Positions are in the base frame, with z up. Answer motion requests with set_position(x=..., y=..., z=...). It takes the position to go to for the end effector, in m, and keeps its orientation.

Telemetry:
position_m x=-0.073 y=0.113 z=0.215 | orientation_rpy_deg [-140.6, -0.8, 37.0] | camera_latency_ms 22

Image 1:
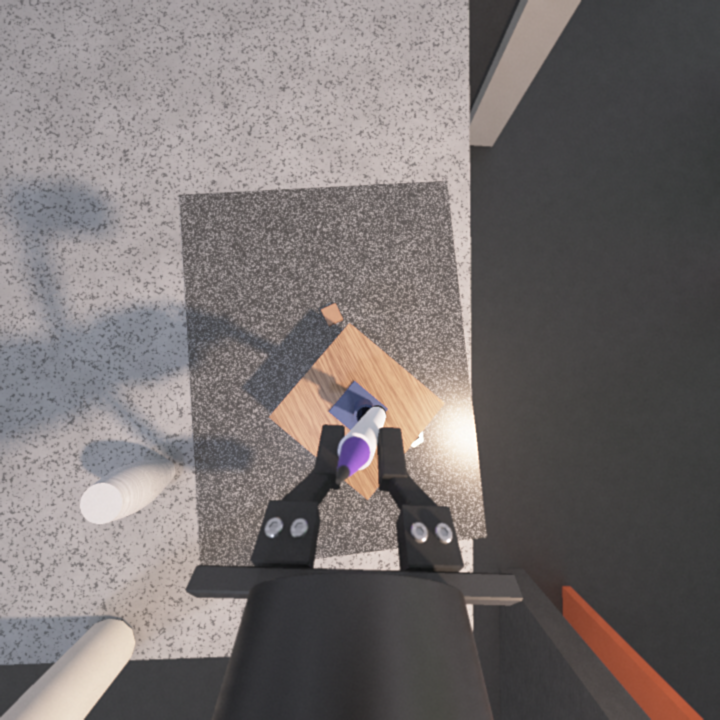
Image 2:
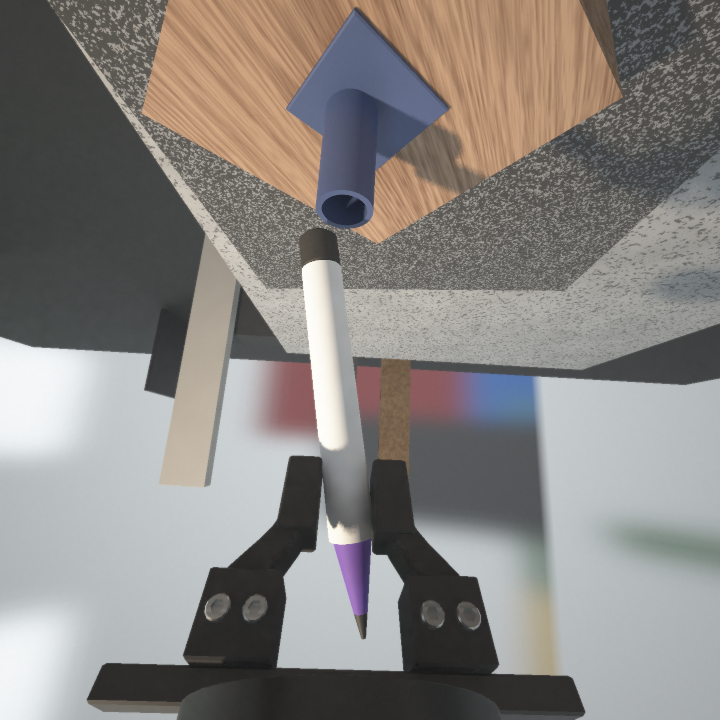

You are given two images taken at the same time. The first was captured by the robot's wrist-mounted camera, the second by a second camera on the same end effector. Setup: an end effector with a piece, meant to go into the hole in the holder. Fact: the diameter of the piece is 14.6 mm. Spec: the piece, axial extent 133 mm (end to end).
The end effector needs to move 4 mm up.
set_position(x=-0.073, y=0.113, z=0.219)
